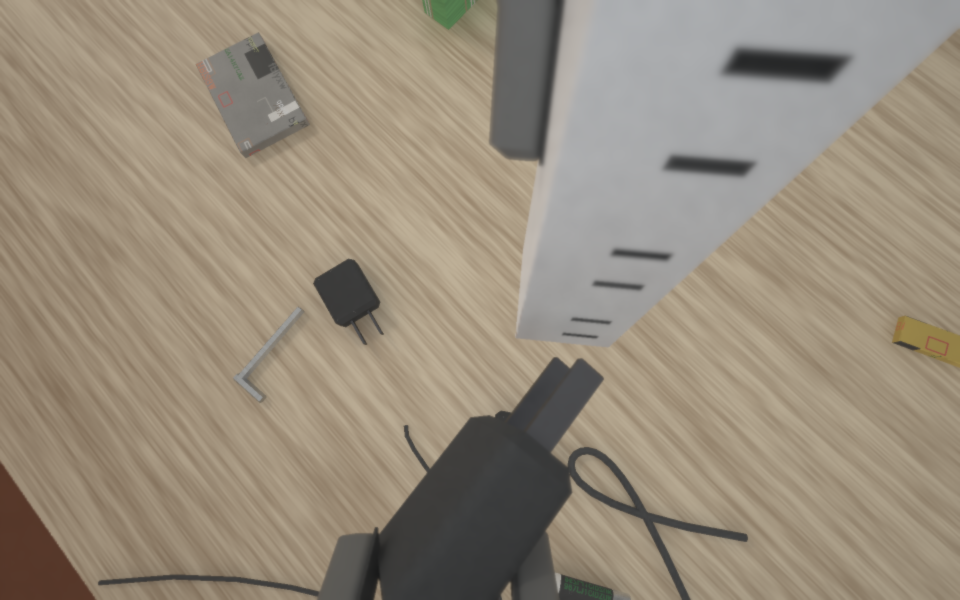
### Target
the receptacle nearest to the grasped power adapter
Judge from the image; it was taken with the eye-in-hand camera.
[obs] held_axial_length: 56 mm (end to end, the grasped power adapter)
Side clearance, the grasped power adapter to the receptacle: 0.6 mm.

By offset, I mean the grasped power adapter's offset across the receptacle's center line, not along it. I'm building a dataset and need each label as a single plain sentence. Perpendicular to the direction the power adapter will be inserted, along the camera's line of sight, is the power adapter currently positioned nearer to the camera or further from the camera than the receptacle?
It is positioned further from the camera.

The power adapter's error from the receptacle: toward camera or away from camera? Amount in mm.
Away from camera, 5.3 mm.

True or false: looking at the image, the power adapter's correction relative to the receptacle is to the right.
True

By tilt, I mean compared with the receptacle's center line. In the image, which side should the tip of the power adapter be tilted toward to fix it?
Left

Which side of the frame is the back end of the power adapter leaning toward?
Left

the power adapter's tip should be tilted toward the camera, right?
yes
